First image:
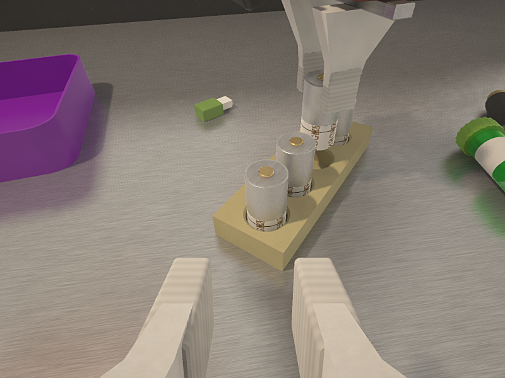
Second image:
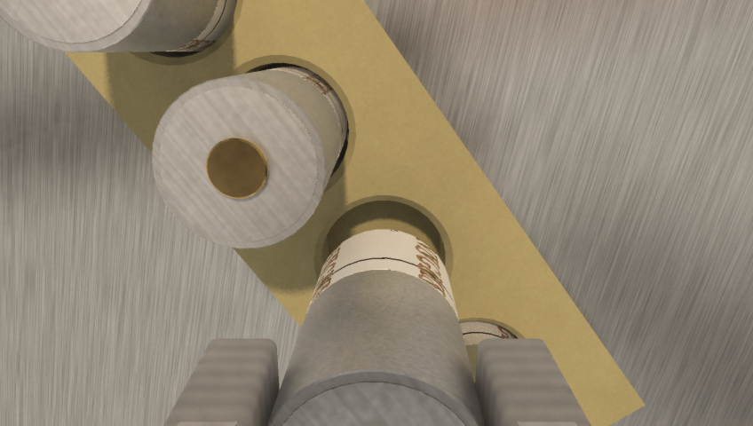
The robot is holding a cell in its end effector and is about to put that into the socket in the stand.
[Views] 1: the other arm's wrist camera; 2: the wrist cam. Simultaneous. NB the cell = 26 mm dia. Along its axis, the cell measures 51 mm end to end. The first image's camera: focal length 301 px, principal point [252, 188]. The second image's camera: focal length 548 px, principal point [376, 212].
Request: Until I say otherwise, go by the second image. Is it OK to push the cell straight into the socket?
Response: Yes. It's lined up and straight, so push it straight in.
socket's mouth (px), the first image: [314, 156]
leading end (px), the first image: [316, 140]
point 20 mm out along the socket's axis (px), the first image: [317, 136]
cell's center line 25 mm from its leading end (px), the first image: [320, 111]
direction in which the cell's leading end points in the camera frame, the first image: [0.05, 0.71, 0.70]
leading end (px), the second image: [383, 291]
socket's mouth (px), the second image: [383, 262]
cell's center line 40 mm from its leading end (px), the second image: [377, 418]
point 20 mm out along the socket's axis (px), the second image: [383, 301]
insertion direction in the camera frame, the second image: [0.01, -0.29, 0.96]
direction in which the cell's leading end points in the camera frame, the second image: [0.03, -0.27, 0.96]
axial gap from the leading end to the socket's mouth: 16 mm
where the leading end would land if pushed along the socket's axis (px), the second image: [383, 261]
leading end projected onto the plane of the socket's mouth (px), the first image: [314, 156]
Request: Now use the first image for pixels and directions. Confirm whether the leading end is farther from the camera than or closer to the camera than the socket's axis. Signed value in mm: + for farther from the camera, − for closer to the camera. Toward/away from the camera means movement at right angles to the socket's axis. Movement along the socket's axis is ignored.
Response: 0
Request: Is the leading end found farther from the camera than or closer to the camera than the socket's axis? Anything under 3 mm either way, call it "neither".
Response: neither
